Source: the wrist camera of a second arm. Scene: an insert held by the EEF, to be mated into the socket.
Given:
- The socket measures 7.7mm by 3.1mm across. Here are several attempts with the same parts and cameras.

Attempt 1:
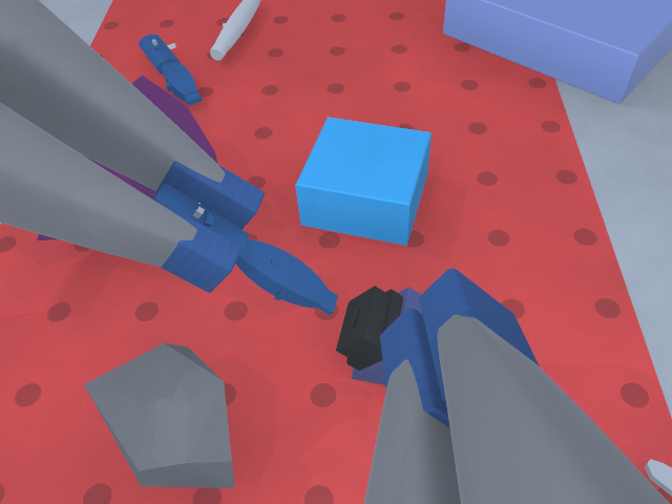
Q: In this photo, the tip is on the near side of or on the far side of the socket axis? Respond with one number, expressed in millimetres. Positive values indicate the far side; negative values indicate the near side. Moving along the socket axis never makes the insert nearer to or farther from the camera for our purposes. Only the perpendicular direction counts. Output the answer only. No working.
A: -0.1
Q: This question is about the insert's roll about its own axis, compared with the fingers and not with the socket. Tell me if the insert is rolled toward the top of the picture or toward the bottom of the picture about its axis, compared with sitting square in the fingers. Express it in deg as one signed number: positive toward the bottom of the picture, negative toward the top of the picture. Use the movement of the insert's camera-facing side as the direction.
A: 0
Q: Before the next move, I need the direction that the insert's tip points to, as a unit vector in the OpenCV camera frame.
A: [0.80, 0.50, 0.33]

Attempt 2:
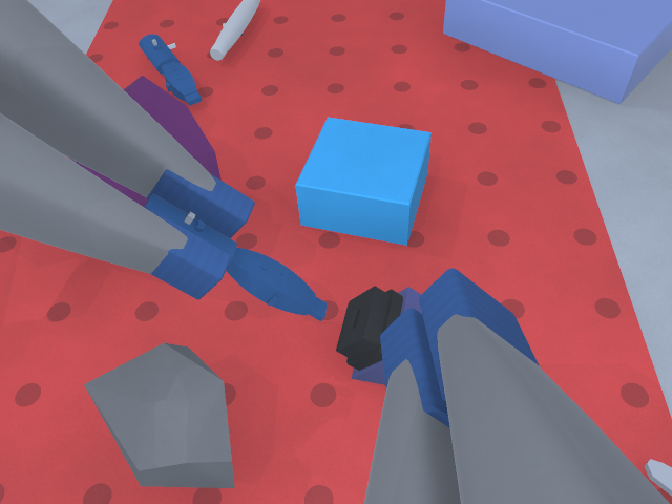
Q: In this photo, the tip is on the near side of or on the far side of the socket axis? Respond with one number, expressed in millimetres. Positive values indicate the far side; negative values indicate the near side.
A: 2.4
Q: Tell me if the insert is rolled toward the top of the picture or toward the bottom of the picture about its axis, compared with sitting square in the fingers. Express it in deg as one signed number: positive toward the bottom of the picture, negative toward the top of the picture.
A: -15
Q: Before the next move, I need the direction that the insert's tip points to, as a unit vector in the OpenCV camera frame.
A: [0.80, 0.50, 0.33]

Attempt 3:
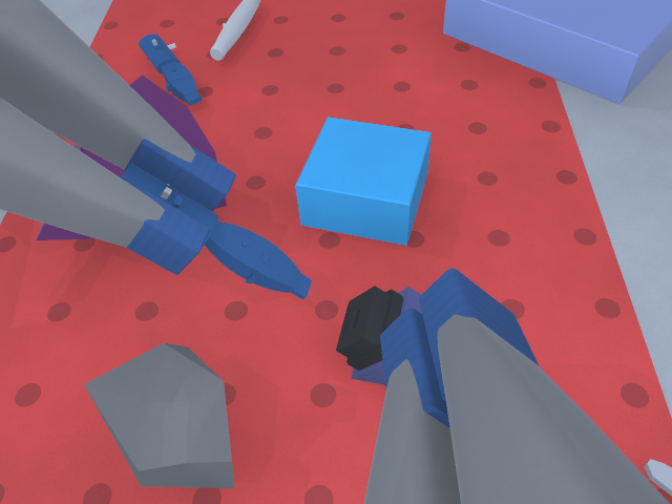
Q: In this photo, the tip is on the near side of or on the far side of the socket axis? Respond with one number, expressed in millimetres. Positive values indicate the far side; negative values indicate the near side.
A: 0.0
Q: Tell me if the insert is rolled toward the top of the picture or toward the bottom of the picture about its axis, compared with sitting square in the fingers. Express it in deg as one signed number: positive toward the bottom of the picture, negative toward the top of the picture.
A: 0
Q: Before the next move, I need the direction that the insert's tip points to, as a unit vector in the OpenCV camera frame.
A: [0.80, 0.50, 0.33]

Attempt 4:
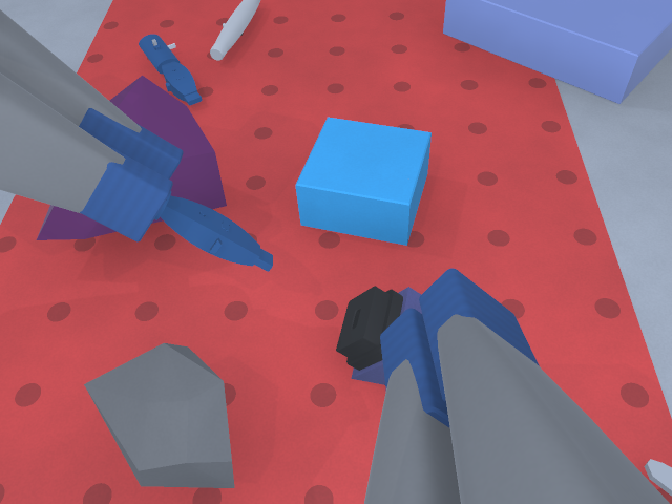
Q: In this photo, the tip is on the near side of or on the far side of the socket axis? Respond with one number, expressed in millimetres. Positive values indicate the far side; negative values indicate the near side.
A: -1.9
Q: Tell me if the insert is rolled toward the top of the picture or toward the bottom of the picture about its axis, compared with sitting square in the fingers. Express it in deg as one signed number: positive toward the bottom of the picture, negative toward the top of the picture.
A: 0
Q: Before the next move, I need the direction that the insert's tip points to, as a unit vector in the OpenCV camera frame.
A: [0.81, 0.46, 0.37]

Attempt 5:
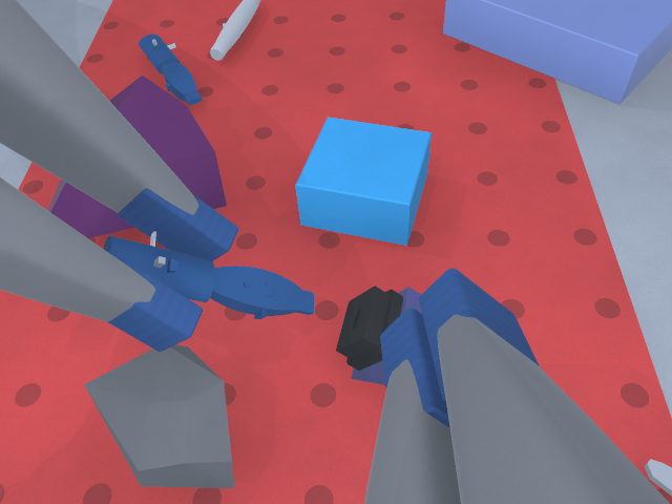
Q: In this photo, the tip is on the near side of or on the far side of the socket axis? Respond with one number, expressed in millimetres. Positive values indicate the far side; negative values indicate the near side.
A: -1.5
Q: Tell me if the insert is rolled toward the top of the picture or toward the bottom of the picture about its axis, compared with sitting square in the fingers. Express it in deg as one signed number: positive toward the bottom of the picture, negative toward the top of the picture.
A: 2
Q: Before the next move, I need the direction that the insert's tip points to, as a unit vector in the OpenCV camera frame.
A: [0.79, 0.23, 0.57]

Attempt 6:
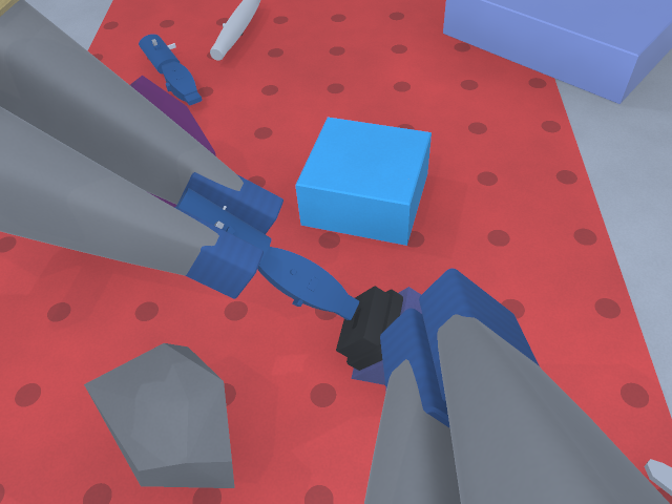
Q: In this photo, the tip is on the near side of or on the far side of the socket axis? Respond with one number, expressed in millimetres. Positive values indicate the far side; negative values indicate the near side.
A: -1.1
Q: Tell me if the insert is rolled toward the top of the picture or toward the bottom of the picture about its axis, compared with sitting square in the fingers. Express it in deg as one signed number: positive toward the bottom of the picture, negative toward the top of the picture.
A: 25
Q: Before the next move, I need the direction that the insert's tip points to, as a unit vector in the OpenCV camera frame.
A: [0.80, 0.50, 0.33]

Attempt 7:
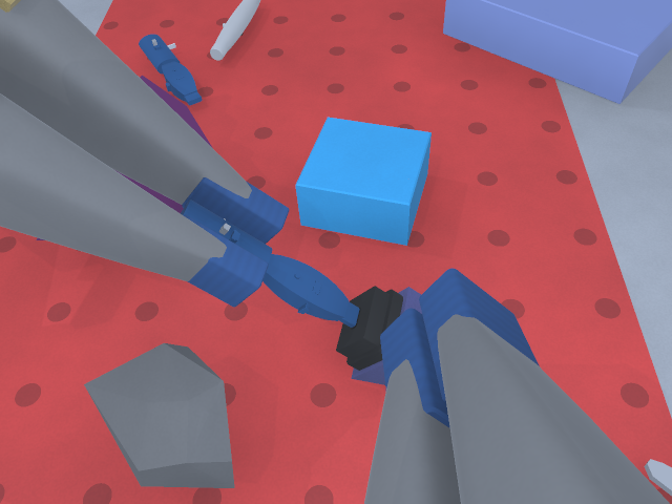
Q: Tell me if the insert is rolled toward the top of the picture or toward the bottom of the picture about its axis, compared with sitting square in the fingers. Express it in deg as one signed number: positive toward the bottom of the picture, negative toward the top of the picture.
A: 0
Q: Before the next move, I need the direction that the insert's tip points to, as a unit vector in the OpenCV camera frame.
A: [0.80, 0.50, 0.33]

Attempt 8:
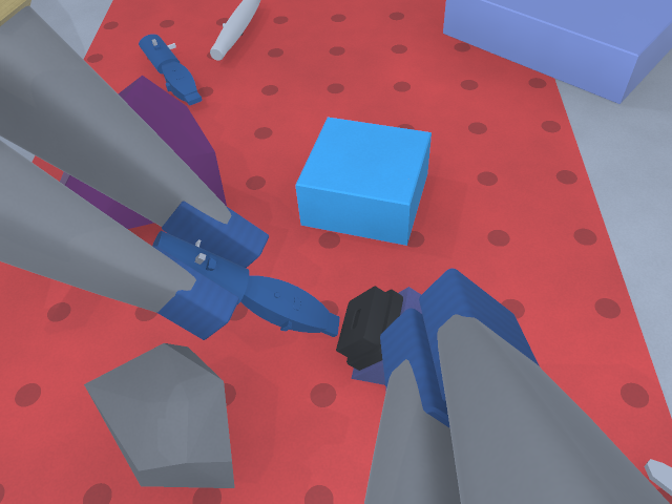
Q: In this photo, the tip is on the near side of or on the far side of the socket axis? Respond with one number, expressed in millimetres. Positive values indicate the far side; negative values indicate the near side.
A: 4.3
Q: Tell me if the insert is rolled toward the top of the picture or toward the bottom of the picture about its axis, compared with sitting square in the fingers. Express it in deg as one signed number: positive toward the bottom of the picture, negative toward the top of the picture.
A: 0
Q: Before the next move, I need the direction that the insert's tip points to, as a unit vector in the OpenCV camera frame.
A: [0.81, 0.40, 0.43]
